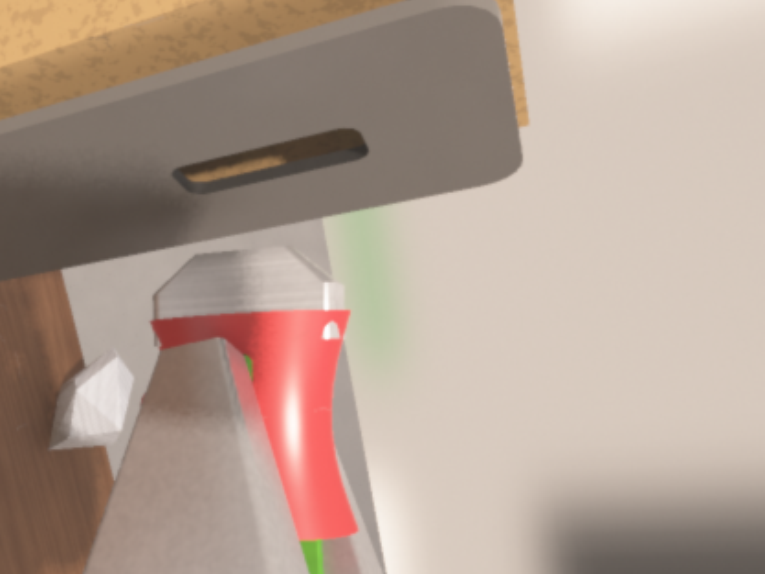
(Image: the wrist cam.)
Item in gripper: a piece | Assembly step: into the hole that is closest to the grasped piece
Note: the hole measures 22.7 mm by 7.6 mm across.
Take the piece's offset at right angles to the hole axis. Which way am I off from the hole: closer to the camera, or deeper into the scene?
Deeper into the scene.
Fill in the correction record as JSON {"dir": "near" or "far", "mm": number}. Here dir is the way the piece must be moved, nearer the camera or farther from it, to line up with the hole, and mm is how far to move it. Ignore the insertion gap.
{"dir": "near", "mm": 1}
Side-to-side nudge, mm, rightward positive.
3 mm
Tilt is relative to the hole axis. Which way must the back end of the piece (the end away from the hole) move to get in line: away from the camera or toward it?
Toward it
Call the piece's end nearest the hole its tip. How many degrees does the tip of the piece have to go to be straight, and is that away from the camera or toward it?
15°, away from the camera
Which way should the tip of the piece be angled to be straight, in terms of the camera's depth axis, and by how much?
Away from the camera, 15°
